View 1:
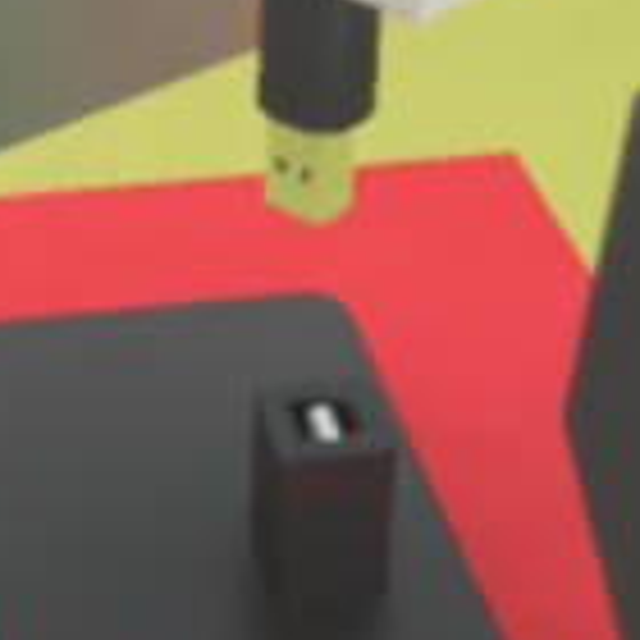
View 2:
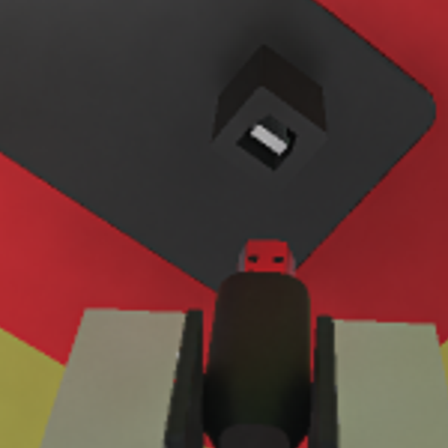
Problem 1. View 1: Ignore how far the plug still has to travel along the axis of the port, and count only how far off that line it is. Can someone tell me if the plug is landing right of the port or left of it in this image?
It's landing left of it.

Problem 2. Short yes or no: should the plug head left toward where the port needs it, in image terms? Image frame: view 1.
No

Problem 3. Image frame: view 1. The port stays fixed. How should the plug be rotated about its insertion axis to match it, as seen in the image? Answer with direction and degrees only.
clockwise 36 degrees

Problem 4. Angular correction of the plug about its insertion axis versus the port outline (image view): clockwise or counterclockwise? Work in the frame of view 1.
clockwise

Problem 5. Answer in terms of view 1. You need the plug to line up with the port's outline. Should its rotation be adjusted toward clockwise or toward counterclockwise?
It should be adjusted toward clockwise.

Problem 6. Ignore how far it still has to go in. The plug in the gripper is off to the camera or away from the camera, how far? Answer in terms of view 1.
To the camera, 3.7 mm.

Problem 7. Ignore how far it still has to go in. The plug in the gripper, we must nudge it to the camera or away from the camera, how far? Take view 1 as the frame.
Away from the camera, 3.7 mm.
